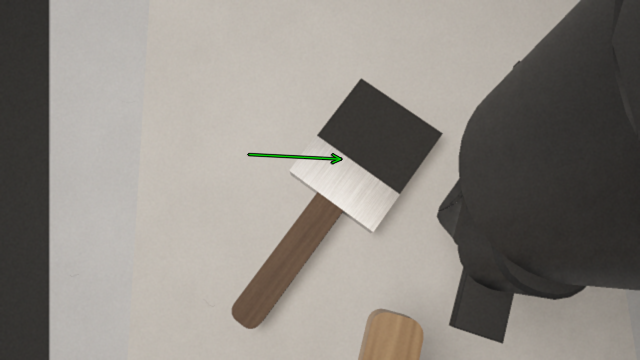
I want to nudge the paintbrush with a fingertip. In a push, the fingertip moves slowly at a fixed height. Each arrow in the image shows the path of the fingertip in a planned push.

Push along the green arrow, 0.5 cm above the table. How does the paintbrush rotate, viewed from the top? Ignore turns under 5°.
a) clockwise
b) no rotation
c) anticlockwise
a
